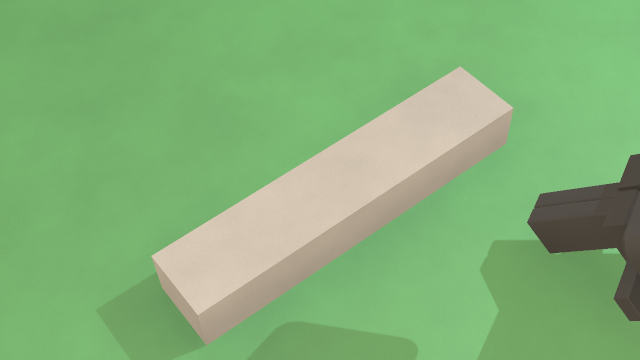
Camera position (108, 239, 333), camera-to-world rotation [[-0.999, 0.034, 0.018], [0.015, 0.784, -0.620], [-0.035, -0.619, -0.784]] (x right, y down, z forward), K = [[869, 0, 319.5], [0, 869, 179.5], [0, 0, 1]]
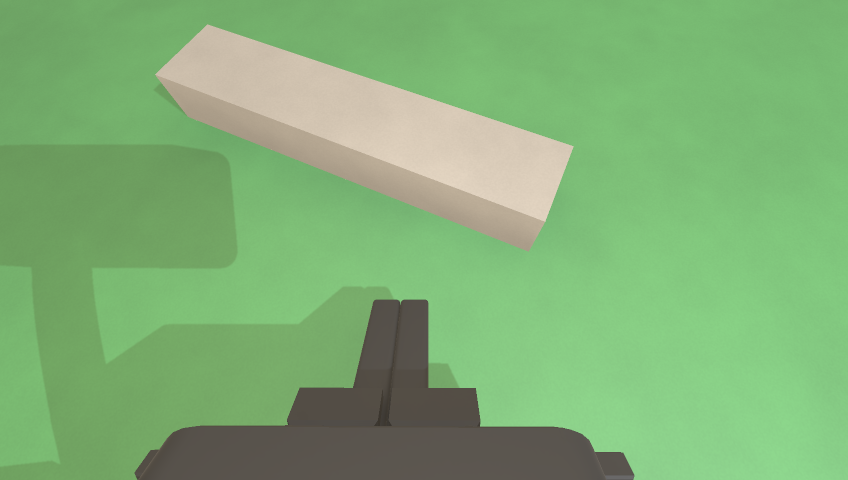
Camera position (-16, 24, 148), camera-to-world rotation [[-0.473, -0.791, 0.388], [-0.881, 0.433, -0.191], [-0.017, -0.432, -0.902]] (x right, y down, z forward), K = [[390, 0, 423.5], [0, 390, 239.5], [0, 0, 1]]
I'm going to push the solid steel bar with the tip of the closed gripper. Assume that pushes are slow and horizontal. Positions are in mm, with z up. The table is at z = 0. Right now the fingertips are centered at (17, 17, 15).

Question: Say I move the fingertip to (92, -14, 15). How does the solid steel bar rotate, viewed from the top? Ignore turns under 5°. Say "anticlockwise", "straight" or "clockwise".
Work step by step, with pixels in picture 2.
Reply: The push goes from (401, 323) to (387, 136).
In picture 2, it goes mostly up.
The center of mass is at (356, 129).
The push's line passes right of the center of mass.
Pushing up, right of the center of mass, turns it counterclockwise.
Answer: anticlockwise
